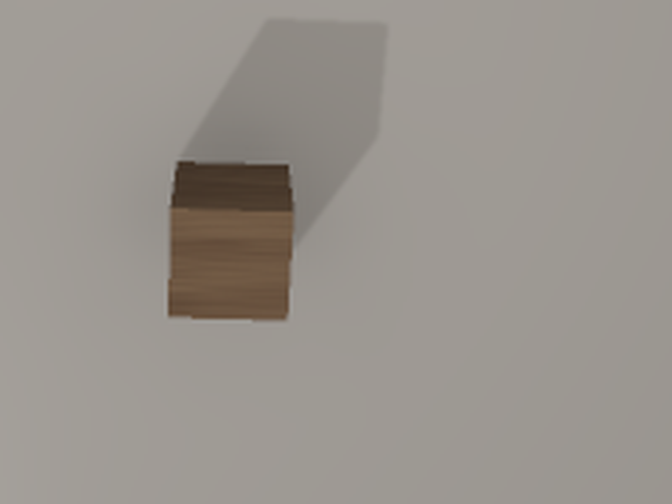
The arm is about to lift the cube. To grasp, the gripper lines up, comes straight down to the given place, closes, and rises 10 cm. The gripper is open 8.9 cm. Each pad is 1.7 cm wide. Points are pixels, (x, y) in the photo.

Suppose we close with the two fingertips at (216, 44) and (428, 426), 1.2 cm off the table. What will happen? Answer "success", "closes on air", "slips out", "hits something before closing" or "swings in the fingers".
slips out
